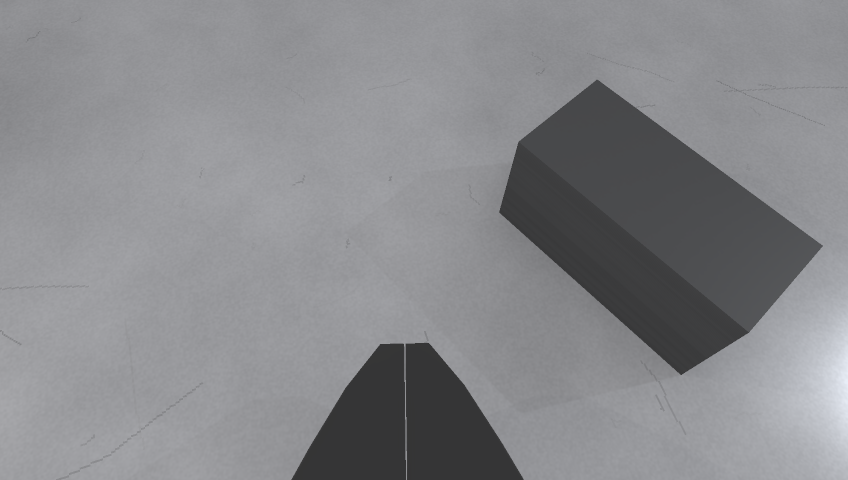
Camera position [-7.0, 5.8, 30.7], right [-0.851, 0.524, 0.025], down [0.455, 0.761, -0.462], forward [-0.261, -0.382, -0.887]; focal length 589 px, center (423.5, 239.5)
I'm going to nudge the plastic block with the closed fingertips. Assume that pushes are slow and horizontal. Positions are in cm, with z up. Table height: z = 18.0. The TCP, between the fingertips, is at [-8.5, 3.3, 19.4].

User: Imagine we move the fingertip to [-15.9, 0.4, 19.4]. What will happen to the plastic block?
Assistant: It slides, and turns clockwise by about 30° (seen from above).
